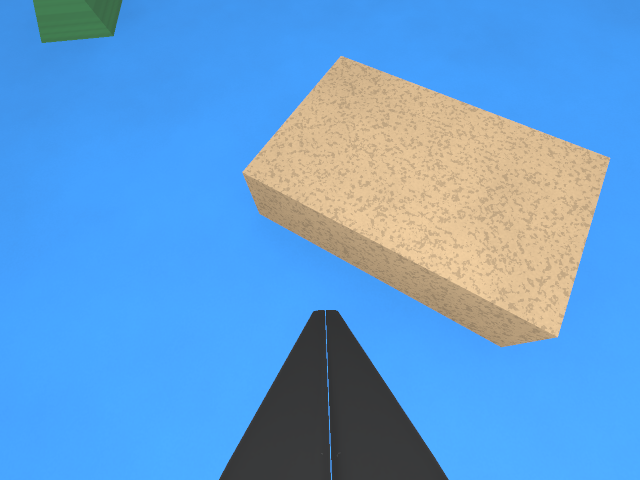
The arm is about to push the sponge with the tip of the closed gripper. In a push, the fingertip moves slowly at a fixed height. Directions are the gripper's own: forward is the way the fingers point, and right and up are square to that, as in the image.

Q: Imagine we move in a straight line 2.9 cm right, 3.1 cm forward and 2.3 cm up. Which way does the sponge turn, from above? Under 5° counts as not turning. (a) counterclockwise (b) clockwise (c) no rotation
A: c
